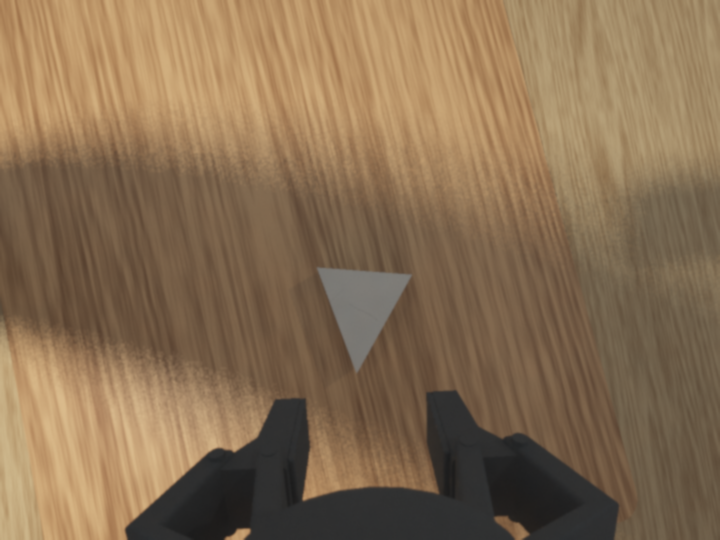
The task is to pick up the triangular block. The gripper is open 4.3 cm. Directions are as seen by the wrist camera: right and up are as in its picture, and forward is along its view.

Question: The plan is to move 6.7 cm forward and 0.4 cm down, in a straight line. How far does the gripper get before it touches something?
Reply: All the way

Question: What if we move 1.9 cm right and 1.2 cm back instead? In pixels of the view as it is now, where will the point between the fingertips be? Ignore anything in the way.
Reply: [422, 432]

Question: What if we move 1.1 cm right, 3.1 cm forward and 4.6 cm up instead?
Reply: [391, 290]

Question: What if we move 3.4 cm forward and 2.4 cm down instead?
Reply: [365, 448]
